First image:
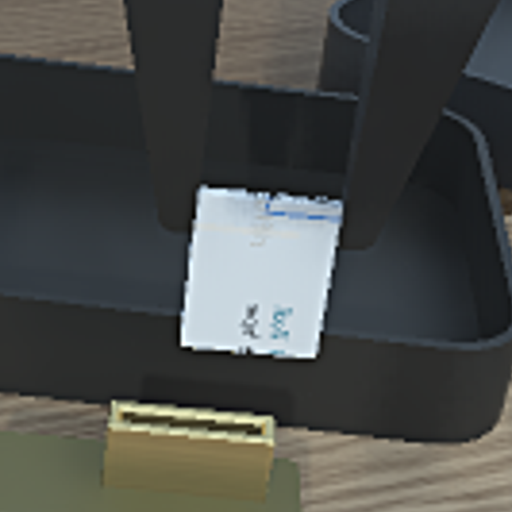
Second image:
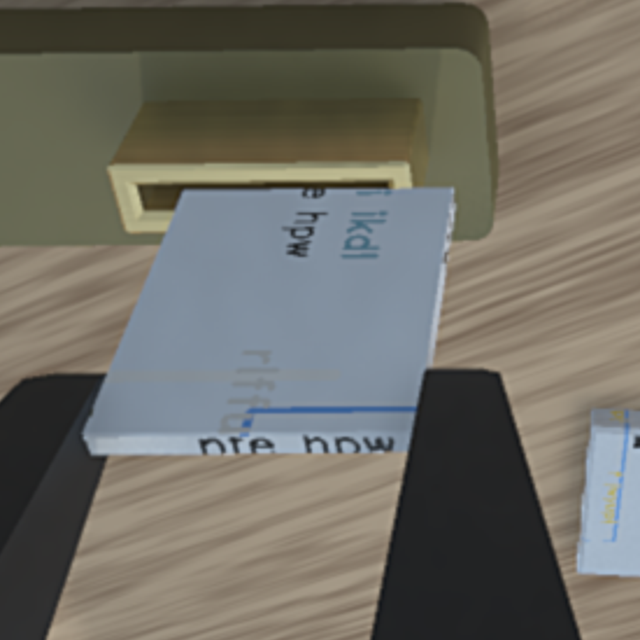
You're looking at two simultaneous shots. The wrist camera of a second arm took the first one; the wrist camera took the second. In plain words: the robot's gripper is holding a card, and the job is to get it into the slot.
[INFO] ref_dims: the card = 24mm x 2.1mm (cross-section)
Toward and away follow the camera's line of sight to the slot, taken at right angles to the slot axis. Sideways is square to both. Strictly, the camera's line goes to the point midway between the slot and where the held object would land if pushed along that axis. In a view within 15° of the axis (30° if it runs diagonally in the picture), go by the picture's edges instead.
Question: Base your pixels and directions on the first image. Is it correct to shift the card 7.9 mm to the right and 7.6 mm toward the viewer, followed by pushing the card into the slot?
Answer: Not yet. That move goes the wrong way. Swing the card's rear end 2.4° away from the viewer, pivoting on its leading end. Move the card 7.9 mm to the left and 7.6 mm toward the viewer. Then slide it straight in.
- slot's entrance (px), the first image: (192, 420)
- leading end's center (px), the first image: (247, 349)
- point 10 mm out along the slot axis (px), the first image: (198, 375)
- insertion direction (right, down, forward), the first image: [-0.10, 0.84, 0.53]
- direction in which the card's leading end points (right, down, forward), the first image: [-0.09, 0.82, 0.57]
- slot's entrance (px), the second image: (263, 200)
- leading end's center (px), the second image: (320, 198)
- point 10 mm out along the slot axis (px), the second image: (243, 255)
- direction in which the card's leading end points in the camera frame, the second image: [0.00, -0.68, 0.73]
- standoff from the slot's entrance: 11.6 mm
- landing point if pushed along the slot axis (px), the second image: (339, 135)
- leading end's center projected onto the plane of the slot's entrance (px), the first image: (239, 401)
